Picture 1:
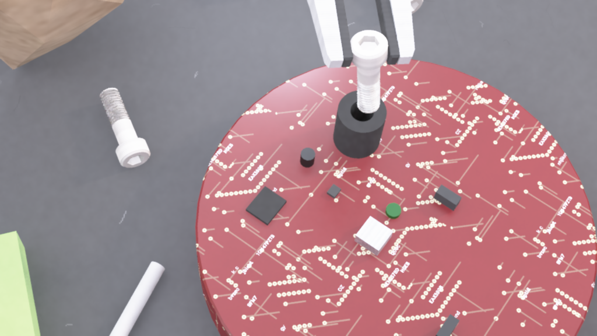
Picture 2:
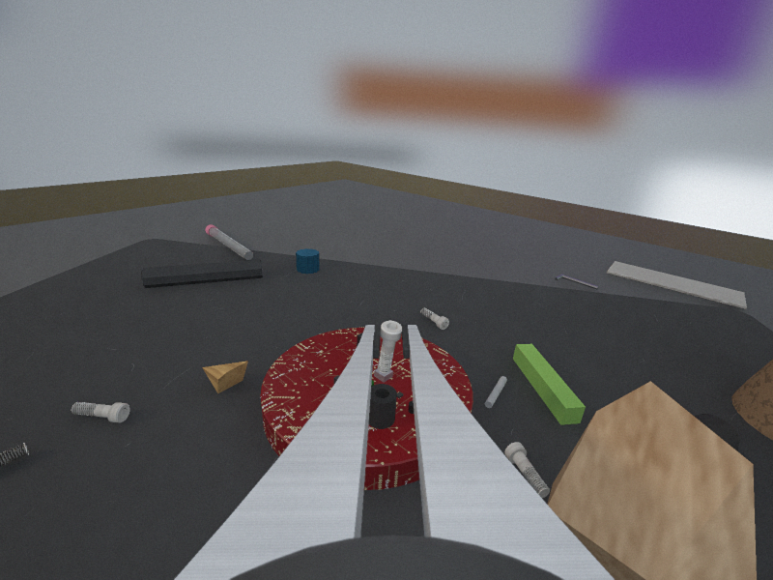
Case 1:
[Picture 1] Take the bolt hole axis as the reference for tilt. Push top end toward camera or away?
toward
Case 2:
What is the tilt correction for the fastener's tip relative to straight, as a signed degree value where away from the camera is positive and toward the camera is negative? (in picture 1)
+5.0°
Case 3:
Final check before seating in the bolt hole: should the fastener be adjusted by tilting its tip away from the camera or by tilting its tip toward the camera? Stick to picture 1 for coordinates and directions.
It should be adjusted by tilting its tip 5.0° away from the camera.
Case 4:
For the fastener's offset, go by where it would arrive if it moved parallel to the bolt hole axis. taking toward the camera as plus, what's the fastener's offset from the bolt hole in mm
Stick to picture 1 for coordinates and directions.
+4 mm
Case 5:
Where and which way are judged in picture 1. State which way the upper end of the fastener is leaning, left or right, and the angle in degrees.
Left, 7.3 degrees
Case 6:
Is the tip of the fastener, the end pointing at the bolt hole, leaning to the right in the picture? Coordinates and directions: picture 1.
Yes
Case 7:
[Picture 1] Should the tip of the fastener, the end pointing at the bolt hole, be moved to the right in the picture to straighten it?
No
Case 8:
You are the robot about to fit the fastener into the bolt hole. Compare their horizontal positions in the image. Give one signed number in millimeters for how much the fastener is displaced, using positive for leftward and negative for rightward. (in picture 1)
-1 mm
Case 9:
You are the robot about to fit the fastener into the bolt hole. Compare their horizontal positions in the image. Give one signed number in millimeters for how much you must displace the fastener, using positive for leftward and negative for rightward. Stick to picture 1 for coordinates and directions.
+1 mm
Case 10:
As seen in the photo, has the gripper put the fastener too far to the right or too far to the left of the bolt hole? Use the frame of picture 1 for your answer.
It has put it too far to the right.
